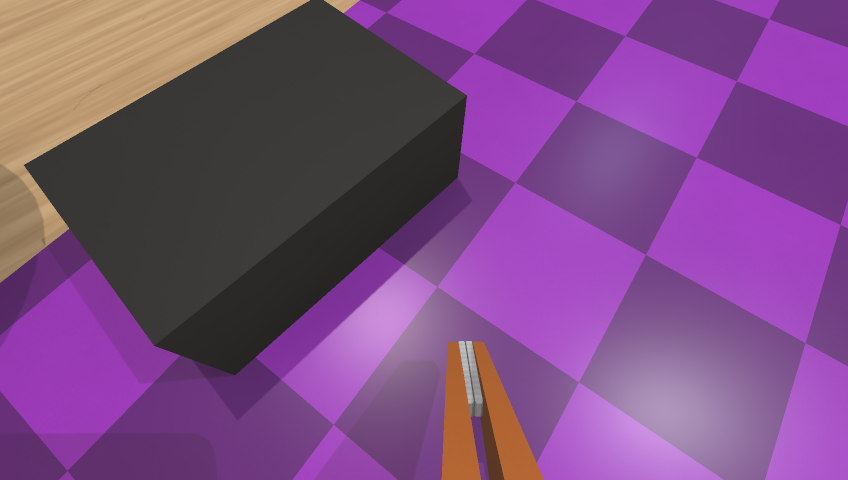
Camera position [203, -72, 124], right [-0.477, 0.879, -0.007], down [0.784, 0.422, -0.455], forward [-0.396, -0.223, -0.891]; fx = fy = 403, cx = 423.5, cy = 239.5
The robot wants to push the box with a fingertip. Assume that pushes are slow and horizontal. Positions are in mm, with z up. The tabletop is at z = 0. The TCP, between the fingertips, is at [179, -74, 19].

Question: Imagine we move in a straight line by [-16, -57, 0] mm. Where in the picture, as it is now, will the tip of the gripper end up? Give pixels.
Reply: [319, 210]

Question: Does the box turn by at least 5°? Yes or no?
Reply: No
